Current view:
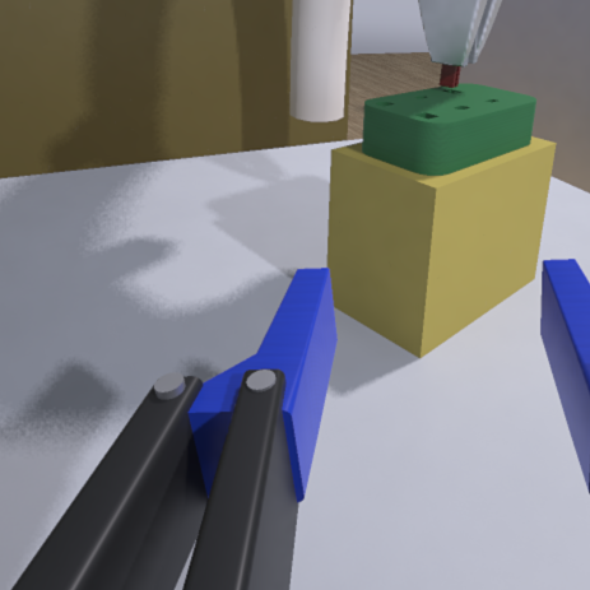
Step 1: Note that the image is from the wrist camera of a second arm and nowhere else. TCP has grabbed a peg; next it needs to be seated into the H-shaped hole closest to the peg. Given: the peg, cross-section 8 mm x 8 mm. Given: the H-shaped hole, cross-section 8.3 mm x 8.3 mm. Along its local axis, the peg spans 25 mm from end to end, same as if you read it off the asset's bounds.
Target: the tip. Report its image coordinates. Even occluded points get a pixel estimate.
(448, 86)

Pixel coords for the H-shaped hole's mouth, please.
(452, 91)

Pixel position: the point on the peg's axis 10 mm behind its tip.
(451, 68)

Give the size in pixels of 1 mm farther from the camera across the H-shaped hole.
0.4

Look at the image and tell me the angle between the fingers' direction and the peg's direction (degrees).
3°

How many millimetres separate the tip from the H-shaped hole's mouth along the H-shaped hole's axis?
2.4 mm

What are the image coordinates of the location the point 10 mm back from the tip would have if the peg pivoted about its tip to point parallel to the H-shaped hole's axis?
(450, 68)

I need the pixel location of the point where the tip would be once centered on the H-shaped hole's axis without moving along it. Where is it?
(453, 87)

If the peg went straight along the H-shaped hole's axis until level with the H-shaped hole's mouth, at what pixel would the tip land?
(448, 90)

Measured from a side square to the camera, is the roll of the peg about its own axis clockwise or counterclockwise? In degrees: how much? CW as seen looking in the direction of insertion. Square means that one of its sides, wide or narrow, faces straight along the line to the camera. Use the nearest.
Unclear from this view: probably between 49° clockwise and 8° clockwise. A closer look or another angle would help.

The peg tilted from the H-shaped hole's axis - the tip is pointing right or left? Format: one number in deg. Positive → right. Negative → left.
-2

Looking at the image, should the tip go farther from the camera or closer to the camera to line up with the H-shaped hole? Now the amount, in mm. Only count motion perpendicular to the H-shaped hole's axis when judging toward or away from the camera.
Hard to tell from this view: probably between 10.0 mm closer and 4.0 mm farther. I'd look again from closer, or from another side.

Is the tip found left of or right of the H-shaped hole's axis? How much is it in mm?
Left, 2.5 mm

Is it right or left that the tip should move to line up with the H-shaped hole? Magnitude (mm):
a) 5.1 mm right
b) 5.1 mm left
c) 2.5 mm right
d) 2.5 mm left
c

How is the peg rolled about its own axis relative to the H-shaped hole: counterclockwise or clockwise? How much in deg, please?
Can't tell exactly from this view: probably between 20° clockwise and 21° counterclockwise. I'd look again from closer, or from another side.

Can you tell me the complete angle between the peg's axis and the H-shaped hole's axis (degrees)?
3°
